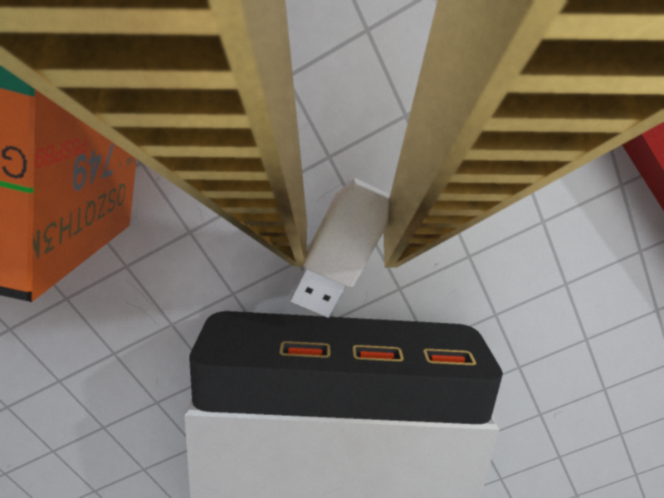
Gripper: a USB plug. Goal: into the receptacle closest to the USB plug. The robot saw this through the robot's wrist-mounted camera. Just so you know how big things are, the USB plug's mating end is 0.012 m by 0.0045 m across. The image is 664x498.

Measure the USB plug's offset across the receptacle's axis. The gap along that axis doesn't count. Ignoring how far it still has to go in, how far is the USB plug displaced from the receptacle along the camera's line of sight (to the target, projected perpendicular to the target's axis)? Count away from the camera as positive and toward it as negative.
+3.7 mm
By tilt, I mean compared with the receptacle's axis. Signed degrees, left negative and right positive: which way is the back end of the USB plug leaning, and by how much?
+22°
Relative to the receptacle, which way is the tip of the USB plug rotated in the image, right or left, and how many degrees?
Left, 22 degrees
